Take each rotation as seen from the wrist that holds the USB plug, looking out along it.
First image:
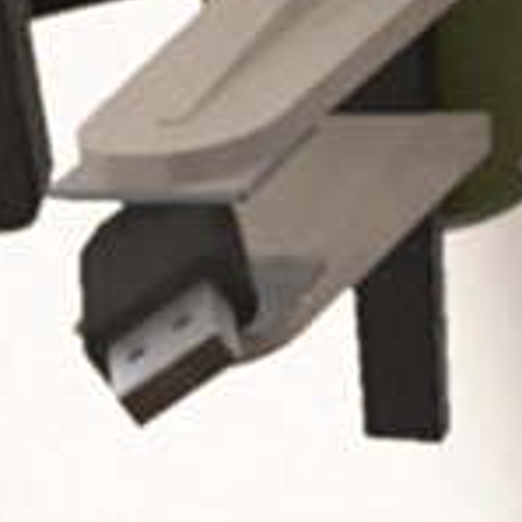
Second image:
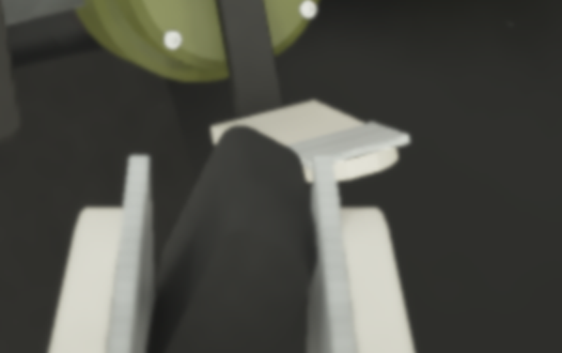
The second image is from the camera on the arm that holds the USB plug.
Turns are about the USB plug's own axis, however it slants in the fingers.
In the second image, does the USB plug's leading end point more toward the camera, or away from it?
Away
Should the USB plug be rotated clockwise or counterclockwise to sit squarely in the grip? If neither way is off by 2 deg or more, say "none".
Counterclockwise
